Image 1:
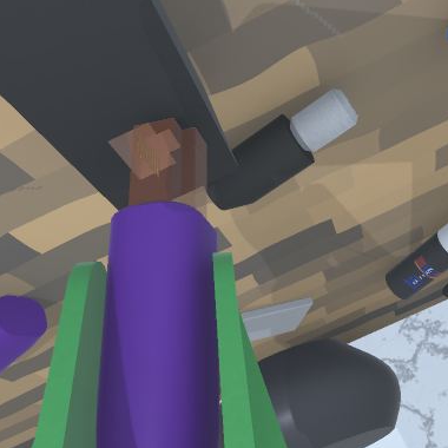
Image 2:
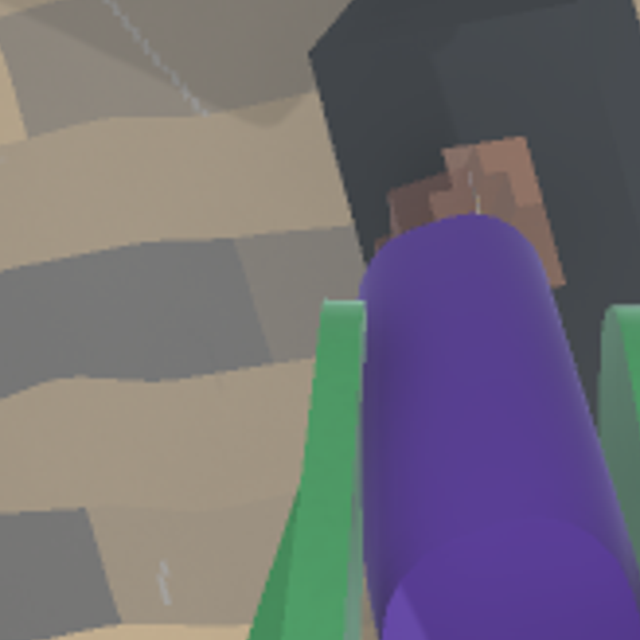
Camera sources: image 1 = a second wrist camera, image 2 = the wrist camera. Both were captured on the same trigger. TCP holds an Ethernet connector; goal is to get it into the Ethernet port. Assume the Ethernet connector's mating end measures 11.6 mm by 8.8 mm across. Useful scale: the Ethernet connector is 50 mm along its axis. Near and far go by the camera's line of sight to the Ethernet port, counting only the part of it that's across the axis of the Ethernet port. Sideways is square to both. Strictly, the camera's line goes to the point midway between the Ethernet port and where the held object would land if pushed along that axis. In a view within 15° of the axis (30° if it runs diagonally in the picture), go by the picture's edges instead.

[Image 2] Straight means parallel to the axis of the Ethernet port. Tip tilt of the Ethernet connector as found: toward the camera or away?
As found, the tip is tilted 13° away from the camera.
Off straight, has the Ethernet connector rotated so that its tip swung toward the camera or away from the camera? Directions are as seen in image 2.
Away from the camera
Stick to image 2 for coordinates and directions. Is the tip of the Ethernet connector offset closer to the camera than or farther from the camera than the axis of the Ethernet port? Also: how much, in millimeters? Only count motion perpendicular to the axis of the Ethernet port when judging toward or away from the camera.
Farther, 4.0 mm
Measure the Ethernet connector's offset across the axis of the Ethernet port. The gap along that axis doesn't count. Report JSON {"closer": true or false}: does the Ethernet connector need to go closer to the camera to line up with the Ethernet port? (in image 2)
{"closer": true}
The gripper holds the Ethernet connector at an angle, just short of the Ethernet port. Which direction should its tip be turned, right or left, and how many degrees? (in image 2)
Right, 14 degrees
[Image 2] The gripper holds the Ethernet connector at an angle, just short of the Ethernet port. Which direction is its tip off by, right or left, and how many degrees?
Left, 14 degrees
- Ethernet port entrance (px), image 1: (143, 152)
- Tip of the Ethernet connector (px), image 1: (168, 141)
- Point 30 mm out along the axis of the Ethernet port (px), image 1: (197, 314)
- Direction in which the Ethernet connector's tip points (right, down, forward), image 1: [-0.04, -0.90, 0.43]
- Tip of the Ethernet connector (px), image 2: (448, 247)
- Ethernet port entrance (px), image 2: (503, 216)
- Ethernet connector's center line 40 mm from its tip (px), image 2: (503, 558)
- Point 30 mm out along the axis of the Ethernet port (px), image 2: (406, 457)
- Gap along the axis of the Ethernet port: 1.1 mm
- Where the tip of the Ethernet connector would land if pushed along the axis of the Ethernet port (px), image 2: (452, 240)
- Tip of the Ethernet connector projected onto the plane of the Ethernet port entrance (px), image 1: (167, 136)
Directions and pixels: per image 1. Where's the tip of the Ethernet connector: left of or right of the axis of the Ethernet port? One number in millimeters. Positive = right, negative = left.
4.4
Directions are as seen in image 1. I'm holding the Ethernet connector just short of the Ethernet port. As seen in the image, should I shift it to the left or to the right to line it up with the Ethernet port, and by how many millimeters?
To the left, 4.4 mm
